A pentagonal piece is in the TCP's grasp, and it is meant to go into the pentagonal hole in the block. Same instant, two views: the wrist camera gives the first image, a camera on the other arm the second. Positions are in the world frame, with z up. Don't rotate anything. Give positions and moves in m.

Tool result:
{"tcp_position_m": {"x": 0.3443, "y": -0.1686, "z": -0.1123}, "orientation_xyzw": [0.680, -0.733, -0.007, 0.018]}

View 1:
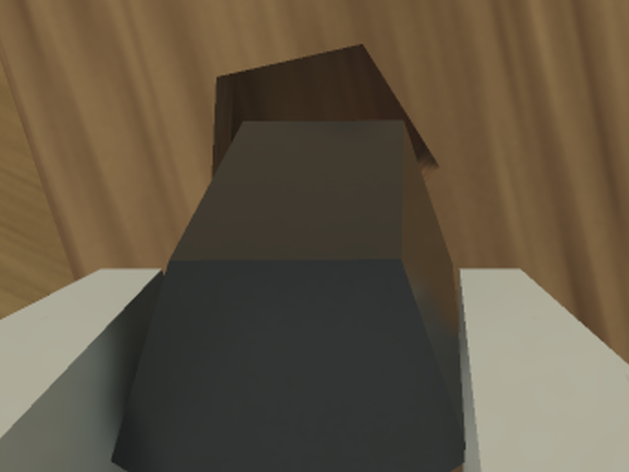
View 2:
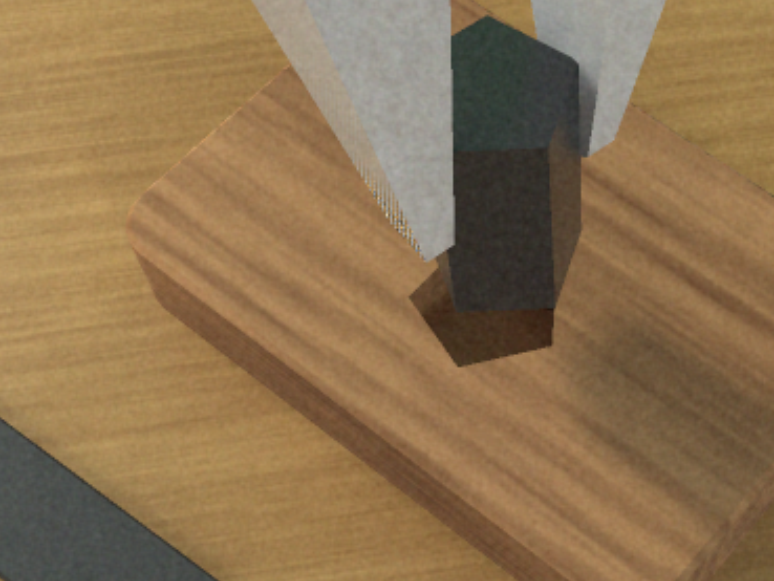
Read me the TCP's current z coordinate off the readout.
-0.1123
